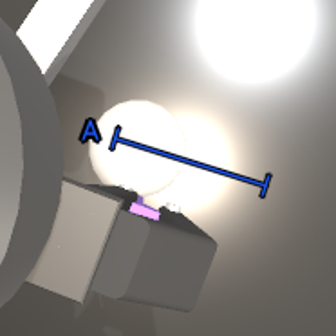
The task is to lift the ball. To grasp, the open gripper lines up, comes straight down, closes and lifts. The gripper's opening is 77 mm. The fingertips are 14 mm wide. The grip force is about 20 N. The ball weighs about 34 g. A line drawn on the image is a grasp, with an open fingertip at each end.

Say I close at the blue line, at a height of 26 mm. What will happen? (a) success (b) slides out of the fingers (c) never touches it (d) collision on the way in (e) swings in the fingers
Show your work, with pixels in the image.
Open fingertips: [115, 138] and [265, 185]
Way in: a finger hits the ball at [107, 141].
Answer: d
